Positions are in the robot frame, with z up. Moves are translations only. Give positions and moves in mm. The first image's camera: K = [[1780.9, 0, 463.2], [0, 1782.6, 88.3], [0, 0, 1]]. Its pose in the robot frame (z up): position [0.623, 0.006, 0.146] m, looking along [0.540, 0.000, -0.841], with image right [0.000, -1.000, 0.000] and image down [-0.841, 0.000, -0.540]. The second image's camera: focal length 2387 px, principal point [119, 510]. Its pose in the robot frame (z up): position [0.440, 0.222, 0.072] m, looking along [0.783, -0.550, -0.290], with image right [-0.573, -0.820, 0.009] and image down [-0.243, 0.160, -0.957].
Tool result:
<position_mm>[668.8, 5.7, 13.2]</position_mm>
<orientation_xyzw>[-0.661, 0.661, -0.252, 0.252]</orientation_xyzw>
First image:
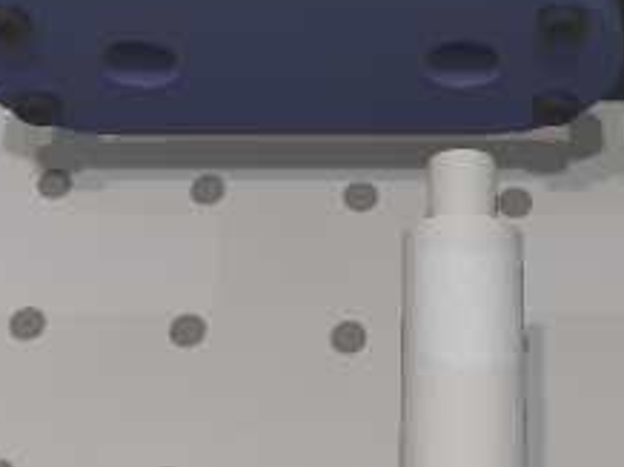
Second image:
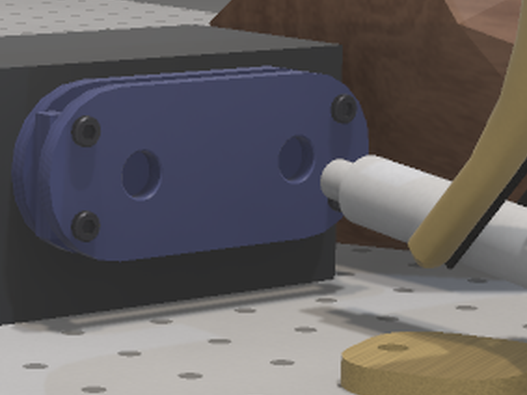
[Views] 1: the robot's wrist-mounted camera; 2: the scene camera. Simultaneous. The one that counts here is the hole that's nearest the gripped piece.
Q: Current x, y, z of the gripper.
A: [668.8, 5.7, 13.2]
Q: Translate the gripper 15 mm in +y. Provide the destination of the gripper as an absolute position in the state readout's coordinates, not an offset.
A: [668.8, 20.7, 13.2]
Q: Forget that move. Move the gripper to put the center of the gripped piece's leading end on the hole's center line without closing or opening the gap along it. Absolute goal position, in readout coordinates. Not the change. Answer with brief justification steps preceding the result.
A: Now at [668.8, 5.7, 13.2]
Move by [0.0, -0.1, 1.6]
x: 668.8 + 0.0 = 668.8
y: 5.7 - 0.1 = 5.6
z: 13.2 + 1.6 = 14.8
Answer: [668.8, 5.6, 14.8]
